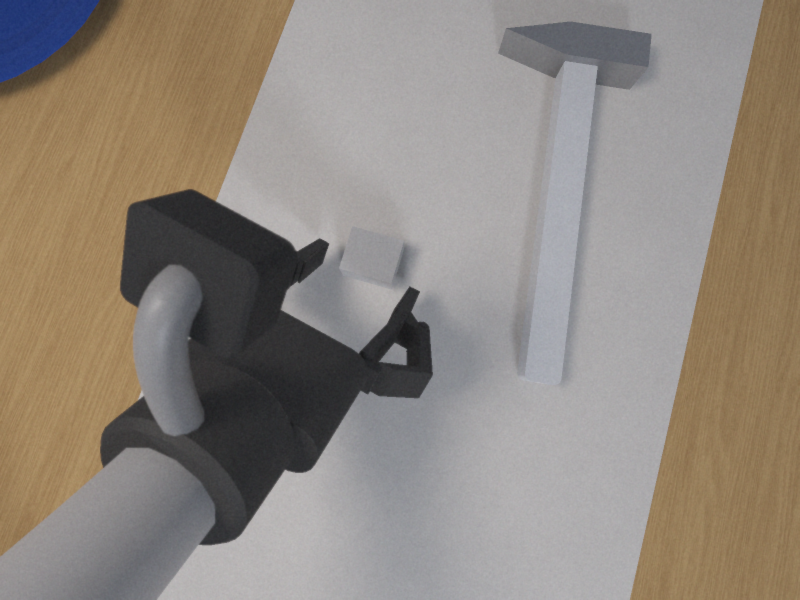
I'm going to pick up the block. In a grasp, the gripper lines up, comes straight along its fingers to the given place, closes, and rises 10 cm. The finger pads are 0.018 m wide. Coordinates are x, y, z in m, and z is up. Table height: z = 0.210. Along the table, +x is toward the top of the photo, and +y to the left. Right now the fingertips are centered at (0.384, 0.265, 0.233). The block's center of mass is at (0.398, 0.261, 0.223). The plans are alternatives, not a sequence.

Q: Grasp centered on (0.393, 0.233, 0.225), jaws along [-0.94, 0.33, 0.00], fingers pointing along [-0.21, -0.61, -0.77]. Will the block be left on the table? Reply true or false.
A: false

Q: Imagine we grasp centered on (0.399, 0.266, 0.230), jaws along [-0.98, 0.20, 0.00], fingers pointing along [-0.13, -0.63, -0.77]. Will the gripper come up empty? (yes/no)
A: no

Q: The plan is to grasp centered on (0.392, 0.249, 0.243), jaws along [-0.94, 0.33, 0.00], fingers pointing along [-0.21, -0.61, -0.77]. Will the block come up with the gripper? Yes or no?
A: No

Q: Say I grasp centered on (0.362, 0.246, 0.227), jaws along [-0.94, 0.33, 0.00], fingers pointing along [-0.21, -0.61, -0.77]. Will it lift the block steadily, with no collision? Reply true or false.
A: false

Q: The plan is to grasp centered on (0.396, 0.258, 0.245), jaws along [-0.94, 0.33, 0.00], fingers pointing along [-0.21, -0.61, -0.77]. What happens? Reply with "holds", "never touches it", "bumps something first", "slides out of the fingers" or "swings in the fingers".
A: never touches it

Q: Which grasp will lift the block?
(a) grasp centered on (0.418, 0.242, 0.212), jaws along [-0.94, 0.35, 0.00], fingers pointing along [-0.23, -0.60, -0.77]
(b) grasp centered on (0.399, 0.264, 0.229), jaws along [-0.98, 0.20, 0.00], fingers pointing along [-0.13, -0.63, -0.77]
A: (b)

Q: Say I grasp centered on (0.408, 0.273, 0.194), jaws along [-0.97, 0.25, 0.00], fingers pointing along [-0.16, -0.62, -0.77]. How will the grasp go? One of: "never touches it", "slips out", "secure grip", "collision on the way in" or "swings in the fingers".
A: collision on the way in
